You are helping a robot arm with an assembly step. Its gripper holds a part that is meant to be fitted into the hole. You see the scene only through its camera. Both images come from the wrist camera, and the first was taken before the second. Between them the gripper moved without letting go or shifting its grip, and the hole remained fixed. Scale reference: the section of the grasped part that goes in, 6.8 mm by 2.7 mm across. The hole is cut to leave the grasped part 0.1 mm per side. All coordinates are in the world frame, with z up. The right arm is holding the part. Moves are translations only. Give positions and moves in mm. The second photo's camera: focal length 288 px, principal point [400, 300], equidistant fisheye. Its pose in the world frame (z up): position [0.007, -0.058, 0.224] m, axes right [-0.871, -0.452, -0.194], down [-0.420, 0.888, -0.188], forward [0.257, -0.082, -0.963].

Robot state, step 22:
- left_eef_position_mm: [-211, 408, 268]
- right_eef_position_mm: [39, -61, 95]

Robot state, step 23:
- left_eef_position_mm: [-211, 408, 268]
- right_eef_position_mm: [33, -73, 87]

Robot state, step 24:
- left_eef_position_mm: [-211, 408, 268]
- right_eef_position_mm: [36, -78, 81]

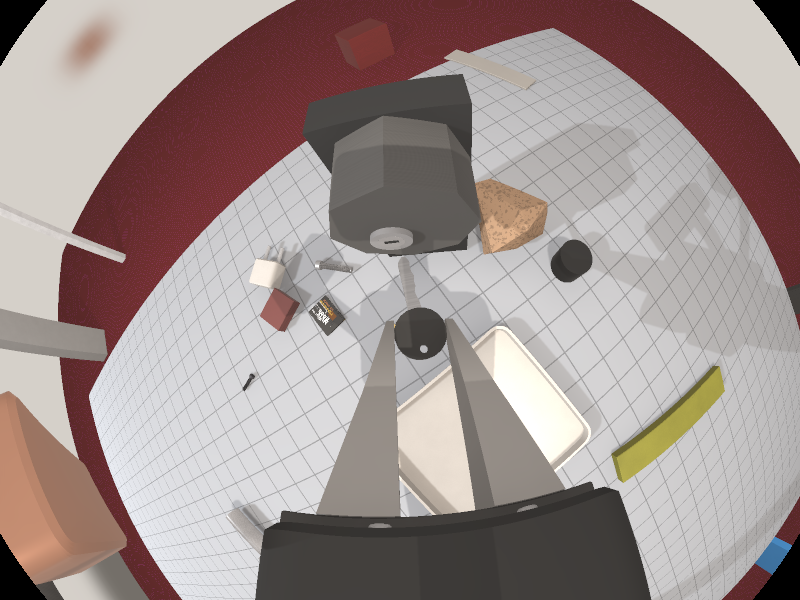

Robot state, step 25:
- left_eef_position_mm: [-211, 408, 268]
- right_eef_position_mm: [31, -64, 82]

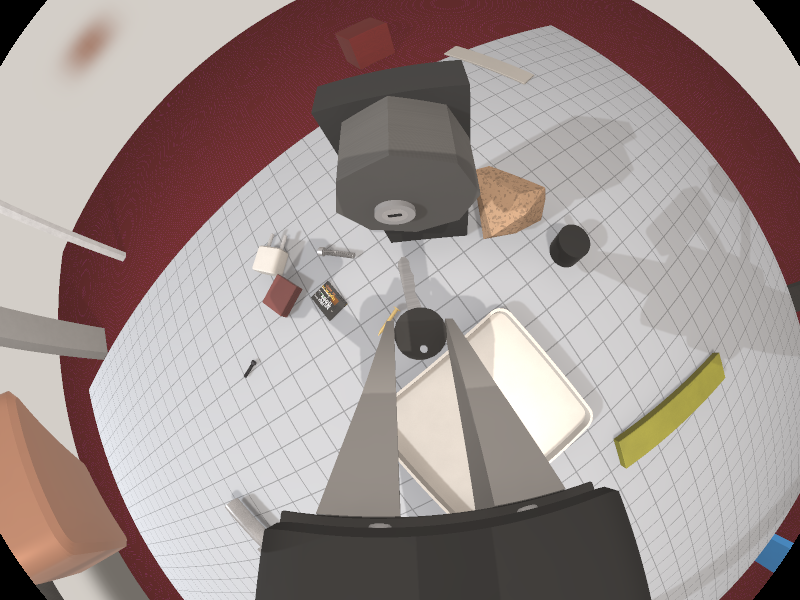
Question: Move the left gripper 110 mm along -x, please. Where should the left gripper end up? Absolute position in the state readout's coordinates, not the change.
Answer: [-321, 408, 268]
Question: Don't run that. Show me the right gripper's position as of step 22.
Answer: [39, -61, 95]
